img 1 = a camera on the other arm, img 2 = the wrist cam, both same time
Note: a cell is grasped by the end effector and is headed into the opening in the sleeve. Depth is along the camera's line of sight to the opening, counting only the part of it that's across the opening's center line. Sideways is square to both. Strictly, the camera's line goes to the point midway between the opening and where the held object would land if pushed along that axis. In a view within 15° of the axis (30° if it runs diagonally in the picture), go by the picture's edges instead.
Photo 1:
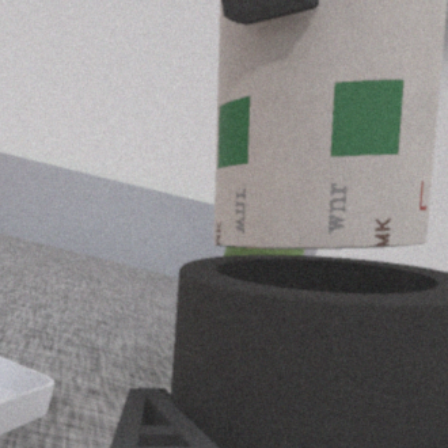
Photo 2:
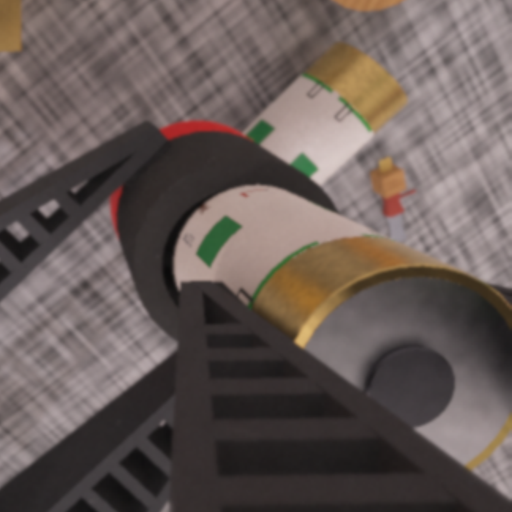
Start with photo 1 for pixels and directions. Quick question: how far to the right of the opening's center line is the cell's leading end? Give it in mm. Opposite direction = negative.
-1.7

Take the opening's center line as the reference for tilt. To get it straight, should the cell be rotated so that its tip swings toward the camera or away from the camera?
Away from the camera

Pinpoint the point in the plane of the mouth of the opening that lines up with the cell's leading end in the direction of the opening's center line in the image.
(309, 271)

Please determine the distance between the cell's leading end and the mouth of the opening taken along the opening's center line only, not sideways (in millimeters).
4.8 mm

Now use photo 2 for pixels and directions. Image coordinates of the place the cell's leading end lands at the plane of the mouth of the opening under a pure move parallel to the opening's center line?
(244, 253)

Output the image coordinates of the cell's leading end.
(250, 260)

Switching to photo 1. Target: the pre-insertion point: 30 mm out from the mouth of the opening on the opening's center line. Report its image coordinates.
(343, 88)

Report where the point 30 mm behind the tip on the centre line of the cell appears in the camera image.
(322, 62)

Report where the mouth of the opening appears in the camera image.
(320, 273)

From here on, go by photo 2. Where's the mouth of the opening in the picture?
(239, 261)

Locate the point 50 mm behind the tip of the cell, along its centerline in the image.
(365, 352)

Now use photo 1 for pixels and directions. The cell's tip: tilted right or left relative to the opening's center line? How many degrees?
right, 4 degrees

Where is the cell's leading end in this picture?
(312, 244)

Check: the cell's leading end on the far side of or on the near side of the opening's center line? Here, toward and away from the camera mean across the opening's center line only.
far side

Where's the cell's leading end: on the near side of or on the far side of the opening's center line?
far side

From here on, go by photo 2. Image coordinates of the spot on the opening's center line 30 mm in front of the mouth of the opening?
(284, 318)

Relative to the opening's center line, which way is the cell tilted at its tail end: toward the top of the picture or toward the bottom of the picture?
up

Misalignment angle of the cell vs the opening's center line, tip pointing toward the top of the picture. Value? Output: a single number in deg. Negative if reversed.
-5
